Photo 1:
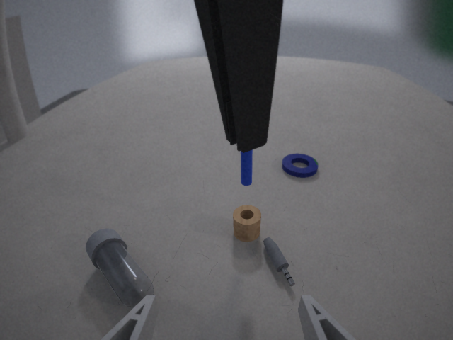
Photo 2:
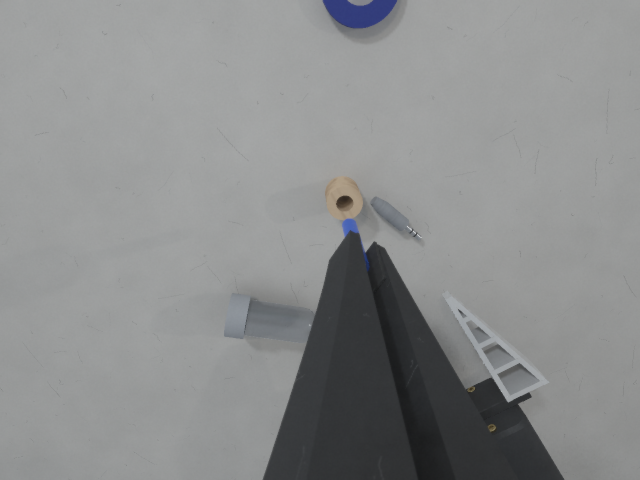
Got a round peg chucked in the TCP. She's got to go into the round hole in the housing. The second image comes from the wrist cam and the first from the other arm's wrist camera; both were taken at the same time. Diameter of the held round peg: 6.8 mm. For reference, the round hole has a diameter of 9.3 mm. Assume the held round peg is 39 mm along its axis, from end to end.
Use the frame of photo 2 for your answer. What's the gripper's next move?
It's lined up and straight, so push it straight in.
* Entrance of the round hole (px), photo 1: [247, 214]
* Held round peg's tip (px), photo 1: [246, 182]
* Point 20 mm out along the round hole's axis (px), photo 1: [247, 191]
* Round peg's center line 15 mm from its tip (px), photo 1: [246, 161]
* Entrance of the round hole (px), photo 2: [344, 203]
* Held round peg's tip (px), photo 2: [349, 225]
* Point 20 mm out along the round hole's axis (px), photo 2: [348, 218]
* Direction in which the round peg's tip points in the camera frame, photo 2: [-0.04, -0.44, 0.90]
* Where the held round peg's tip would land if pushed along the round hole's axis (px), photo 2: [343, 203]
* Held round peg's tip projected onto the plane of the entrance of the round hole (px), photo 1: [246, 214]
